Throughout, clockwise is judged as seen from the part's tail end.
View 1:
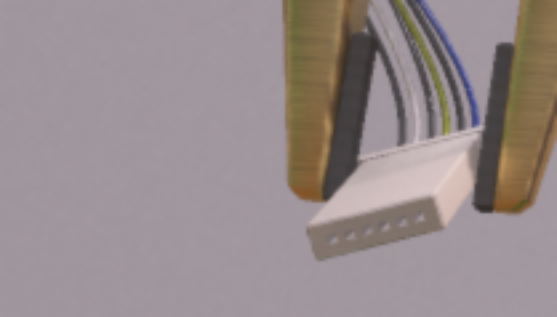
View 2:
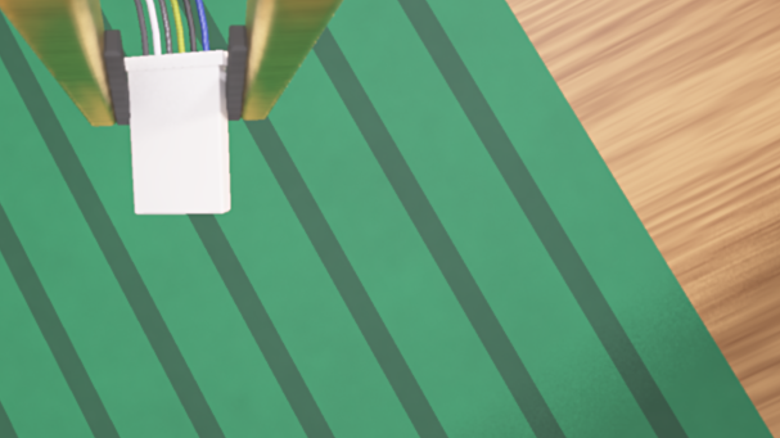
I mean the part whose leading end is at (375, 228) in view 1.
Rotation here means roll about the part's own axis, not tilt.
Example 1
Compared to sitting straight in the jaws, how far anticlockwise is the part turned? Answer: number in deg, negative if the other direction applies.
-19
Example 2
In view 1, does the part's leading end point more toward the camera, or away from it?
Toward
